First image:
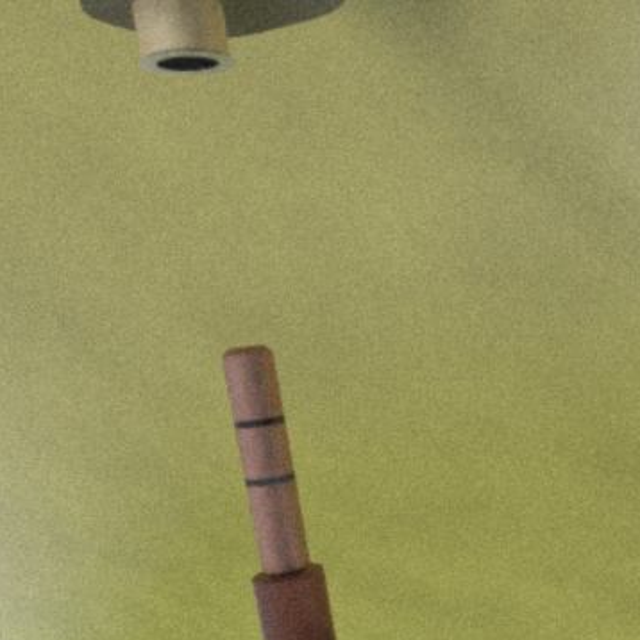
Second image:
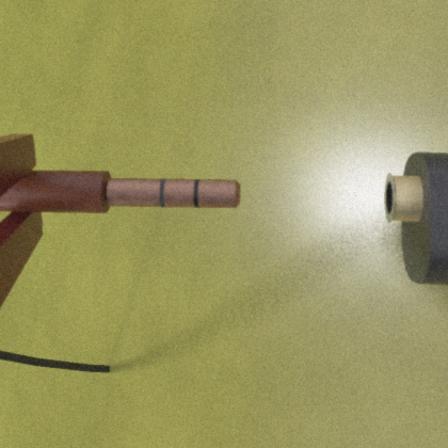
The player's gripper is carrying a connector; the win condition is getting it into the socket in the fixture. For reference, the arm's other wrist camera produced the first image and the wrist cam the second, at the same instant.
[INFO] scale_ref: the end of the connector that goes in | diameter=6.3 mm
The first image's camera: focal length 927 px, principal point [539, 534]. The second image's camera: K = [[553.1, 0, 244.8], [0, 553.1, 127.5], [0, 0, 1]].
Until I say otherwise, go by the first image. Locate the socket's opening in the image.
[187, 63]

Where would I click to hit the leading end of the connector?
[245, 346]

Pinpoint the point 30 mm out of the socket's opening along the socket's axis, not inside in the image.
[234, 325]

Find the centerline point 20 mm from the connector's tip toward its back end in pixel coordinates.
[274, 500]

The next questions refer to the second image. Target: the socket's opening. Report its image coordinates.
[389, 197]

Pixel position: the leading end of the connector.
[240, 193]

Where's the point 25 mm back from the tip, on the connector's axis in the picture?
[128, 192]

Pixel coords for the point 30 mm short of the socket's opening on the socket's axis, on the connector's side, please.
[252, 192]

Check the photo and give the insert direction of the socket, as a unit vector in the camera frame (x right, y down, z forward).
[1.00, 0.03, -0.05]

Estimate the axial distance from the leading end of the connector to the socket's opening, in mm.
33

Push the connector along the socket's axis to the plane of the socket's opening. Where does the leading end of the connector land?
[388, 199]

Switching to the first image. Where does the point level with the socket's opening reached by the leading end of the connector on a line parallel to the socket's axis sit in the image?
[196, 64]

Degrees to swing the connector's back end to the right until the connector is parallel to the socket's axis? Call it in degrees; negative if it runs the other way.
-1

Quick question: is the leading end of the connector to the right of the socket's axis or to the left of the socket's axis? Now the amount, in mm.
1 mm right

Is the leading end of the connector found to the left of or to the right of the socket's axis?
Right
